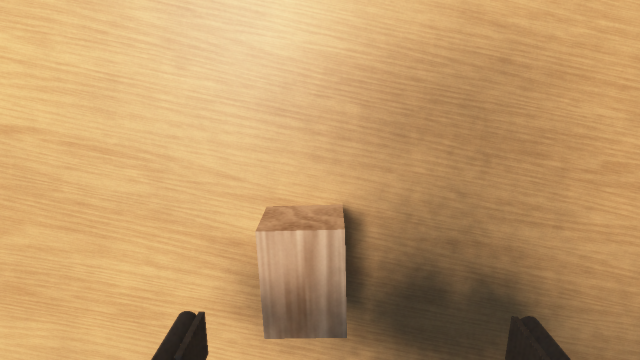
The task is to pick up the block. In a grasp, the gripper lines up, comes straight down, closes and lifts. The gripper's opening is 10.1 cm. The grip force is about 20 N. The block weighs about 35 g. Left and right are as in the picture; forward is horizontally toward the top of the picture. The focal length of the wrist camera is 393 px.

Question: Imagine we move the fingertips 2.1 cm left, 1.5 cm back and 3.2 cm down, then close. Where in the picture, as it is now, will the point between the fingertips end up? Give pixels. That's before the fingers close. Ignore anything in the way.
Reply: [300, 314]

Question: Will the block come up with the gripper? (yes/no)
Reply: no

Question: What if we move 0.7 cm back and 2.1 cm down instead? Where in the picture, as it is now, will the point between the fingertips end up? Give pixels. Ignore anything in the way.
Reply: [352, 314]

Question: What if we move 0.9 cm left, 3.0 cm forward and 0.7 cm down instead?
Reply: [329, 243]

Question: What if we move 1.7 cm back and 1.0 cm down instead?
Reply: [353, 356]
